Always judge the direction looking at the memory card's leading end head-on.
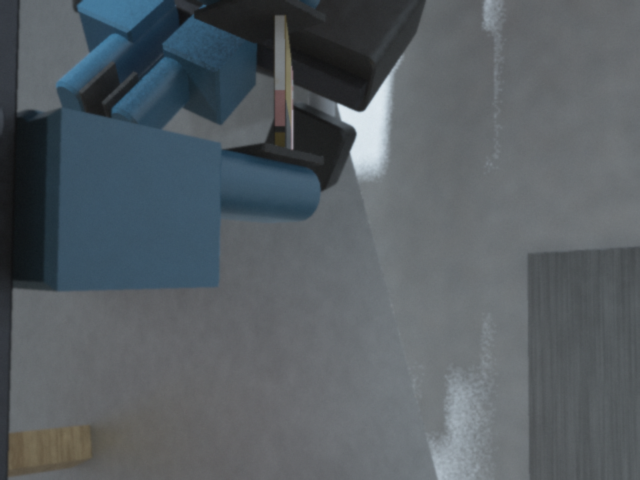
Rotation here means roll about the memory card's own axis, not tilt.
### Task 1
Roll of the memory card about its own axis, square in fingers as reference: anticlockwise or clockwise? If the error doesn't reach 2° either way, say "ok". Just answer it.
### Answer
ok
